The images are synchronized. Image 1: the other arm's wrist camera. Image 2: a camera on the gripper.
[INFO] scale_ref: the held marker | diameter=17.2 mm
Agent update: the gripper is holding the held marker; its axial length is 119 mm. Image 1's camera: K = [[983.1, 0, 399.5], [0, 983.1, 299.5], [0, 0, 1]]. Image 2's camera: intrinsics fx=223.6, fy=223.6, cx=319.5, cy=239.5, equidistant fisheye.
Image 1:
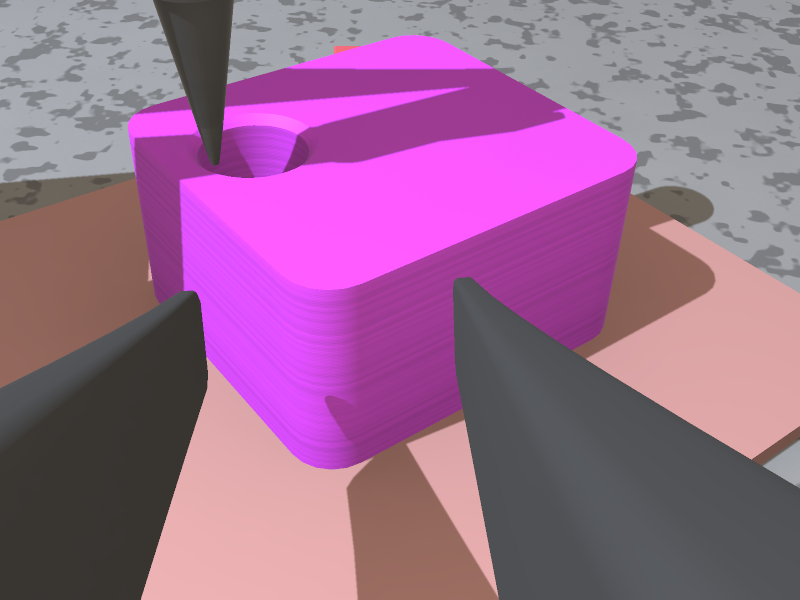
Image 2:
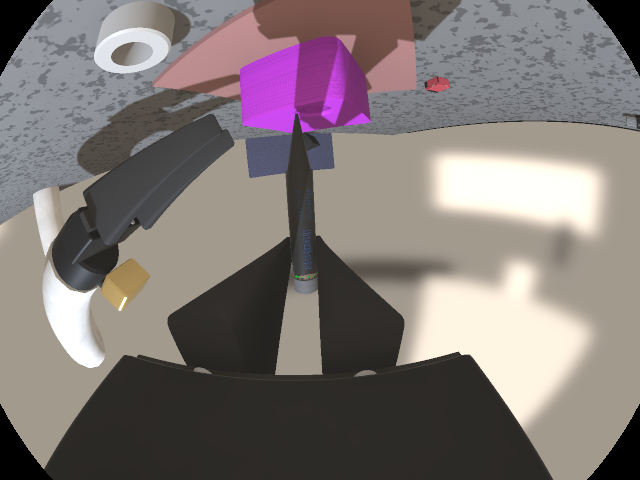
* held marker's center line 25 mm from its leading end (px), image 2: (298, 151)
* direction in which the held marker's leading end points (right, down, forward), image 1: [-0.02, 0.75, 0.66]
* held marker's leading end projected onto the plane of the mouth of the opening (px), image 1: (216, 174)
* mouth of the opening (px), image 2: (313, 111)

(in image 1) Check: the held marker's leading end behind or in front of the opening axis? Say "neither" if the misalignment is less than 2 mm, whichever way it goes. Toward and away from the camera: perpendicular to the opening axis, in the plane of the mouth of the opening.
in front

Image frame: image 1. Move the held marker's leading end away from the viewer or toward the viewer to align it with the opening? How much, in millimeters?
11.3 mm away
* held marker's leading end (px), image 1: (215, 162)
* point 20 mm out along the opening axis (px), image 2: (316, 139)

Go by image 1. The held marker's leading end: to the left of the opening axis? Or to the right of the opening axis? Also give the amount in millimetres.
7.8 mm left

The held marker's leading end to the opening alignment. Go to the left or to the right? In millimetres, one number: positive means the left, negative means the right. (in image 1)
-7.8
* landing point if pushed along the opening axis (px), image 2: (296, 110)
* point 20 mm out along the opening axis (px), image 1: (246, 52)
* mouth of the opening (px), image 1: (253, 143)
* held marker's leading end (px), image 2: (296, 113)
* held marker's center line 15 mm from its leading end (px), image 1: (206, 94)

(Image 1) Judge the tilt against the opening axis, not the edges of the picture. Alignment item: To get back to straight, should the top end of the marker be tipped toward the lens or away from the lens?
The top end should be tipped 2.8° away from the lens.

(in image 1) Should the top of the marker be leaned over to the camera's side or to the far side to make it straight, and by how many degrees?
To the far side, 2.8 degrees.

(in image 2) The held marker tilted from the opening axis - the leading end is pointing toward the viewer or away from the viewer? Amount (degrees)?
1.1° away

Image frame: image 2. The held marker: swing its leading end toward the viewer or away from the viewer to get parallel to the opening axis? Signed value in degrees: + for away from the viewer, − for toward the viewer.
-1.1
